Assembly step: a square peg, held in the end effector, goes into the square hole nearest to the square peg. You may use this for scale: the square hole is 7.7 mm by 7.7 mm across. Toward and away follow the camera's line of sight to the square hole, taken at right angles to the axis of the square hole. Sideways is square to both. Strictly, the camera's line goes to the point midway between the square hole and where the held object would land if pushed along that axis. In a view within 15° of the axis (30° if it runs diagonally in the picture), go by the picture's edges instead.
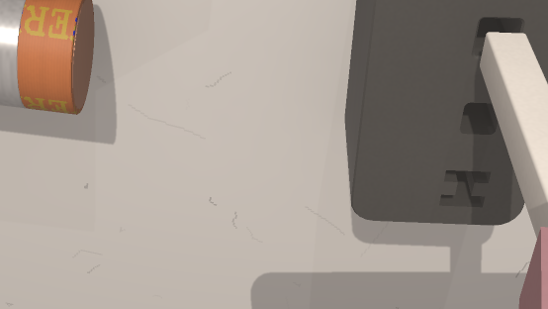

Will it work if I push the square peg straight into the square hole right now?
Yes. It's lined up and straight, so push it straight in.
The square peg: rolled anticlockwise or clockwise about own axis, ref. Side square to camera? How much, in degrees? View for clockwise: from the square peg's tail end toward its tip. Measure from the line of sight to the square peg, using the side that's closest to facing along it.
29° clockwise
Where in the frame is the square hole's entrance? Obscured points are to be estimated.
(497, 38)
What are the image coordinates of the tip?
(502, 50)
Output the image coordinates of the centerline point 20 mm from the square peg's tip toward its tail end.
(525, 110)
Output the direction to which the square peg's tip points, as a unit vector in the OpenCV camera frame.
[0.03, -0.64, 0.77]
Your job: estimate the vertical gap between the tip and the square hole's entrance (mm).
5.0
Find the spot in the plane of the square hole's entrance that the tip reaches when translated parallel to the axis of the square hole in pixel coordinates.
(497, 37)
